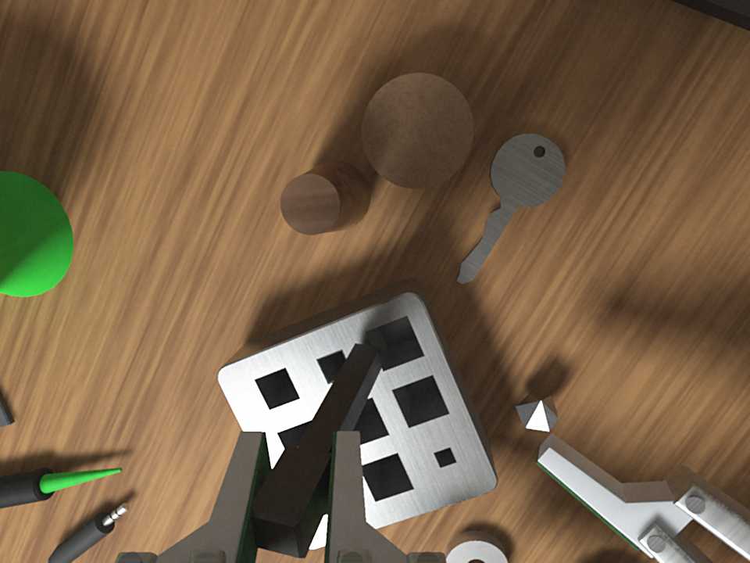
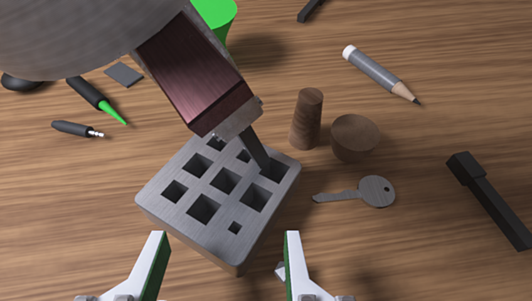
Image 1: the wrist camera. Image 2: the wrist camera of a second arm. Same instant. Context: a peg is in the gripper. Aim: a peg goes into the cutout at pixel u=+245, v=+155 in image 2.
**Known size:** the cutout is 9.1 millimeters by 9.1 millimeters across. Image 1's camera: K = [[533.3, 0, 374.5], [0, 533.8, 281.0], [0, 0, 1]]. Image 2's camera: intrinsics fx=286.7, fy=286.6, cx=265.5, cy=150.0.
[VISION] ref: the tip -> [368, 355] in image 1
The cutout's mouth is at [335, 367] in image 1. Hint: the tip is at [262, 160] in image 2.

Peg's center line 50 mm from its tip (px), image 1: [312, 465]
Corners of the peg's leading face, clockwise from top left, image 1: [355, 343], [380, 346], [381, 368], [356, 364]
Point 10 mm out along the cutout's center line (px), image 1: [330, 378]
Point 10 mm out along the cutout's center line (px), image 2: [244, 146]
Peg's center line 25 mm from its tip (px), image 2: [248, 138]
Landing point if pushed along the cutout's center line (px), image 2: [262, 163]
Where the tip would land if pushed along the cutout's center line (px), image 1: [369, 352]
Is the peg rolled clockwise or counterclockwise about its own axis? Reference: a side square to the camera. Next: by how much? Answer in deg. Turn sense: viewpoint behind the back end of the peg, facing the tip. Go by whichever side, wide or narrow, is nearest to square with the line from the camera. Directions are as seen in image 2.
Counterclockwise, 9°
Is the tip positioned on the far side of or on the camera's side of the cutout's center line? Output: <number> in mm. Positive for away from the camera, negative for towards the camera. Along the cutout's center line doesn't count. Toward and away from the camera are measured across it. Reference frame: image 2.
-7
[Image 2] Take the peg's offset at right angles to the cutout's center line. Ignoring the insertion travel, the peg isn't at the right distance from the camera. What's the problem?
It's too close to the camera.
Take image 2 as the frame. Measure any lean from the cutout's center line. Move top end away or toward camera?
toward
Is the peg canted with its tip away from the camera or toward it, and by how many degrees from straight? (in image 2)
Tip toward the camera, 2°
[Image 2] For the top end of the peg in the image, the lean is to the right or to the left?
left
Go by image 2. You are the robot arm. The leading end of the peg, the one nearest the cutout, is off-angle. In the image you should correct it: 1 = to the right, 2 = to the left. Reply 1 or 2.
2
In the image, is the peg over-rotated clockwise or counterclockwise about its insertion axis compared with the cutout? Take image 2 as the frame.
clockwise
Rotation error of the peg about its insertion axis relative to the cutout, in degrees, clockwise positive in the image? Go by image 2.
+24
